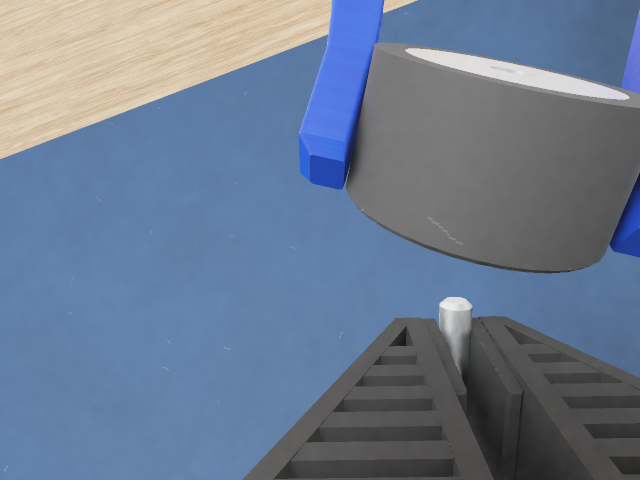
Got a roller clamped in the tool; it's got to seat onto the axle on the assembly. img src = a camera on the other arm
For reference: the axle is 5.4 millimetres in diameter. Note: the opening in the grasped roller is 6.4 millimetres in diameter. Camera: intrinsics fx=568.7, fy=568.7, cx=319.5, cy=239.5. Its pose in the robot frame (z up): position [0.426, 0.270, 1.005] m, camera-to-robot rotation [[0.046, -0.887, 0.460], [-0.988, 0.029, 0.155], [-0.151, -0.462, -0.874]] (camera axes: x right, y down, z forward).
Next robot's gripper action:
Tilt the roller's rear end 13° left and 8° away from the camera, pivoting on its leading end. Shift the roller 0.001 m left and 0.005 m away from the camera. Then slide it straight on.
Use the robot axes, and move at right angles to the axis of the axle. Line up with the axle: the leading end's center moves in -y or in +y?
+y
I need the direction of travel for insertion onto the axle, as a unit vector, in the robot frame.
[-0.76, 0.05, -0.65]
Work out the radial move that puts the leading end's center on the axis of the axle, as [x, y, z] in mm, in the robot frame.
[3.1, 0.9, -3.6]
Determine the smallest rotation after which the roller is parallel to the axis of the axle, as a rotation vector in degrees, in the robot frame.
[-8, 9, 9]
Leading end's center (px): (469, 213)
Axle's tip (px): (456, 300)
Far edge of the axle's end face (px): (456, 296)
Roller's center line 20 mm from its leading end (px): (509, 83)
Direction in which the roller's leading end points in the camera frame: [-0.17, 0.90, 0.41]
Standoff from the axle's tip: 0.016 m
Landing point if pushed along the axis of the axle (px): (464, 310)
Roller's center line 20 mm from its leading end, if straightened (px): (476, 79)
